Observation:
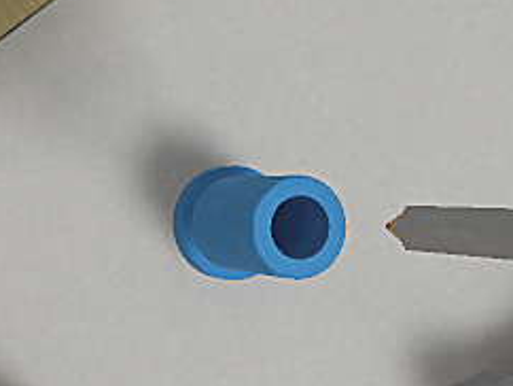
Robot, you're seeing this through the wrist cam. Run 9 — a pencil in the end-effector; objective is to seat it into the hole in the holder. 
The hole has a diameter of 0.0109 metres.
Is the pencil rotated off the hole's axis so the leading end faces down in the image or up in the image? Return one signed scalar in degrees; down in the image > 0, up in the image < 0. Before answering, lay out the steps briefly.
Leading end at (388, 226)
30 mm back along its center line: (497, 232)
If it were straight, that would be at (497, 232)
The difference has a component of 0.4 px down in the image
At about 7.79 px/mm, that's 0.4 / 7.79 = 0.1 mm
Its rear end leans asin(0.1 / 30) = 0° that way
Final answer: 0
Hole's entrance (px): (300, 227)
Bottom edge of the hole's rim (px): (298, 259)
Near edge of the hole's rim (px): (270, 225)
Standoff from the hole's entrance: 31.0 mm
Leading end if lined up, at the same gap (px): (385, 233)
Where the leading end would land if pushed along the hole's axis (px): (302, 221)
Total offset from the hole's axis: 1.1 mm
